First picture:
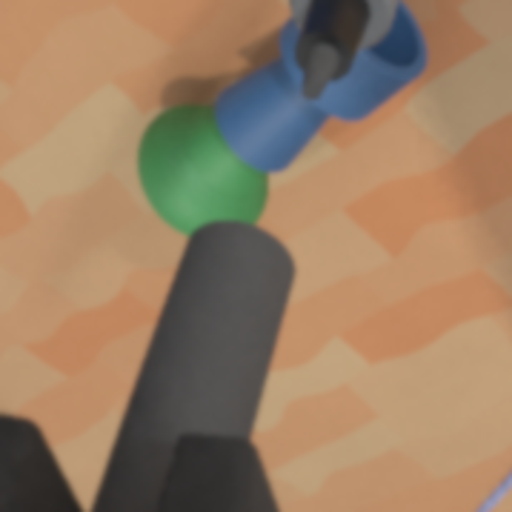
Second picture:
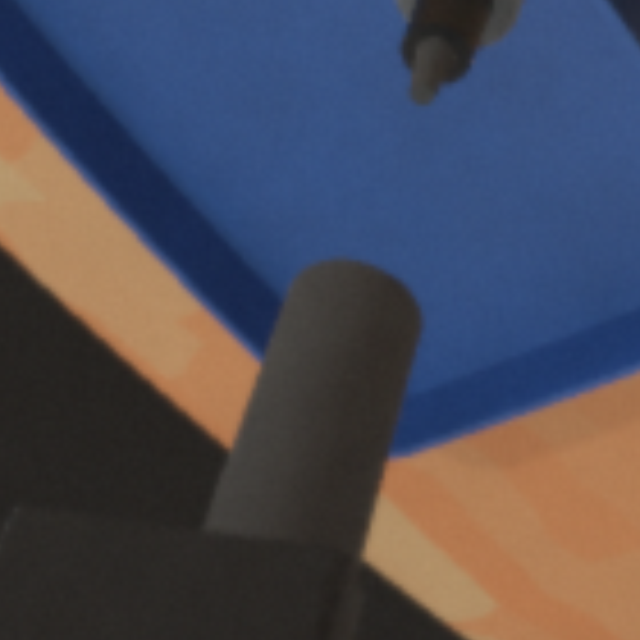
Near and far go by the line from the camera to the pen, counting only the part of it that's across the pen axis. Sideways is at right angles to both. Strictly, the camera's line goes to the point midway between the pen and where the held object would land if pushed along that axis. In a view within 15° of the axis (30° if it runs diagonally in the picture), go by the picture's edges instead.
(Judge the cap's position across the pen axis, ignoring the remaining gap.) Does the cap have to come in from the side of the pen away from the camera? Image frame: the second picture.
Yes

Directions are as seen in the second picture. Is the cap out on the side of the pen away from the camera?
Yes
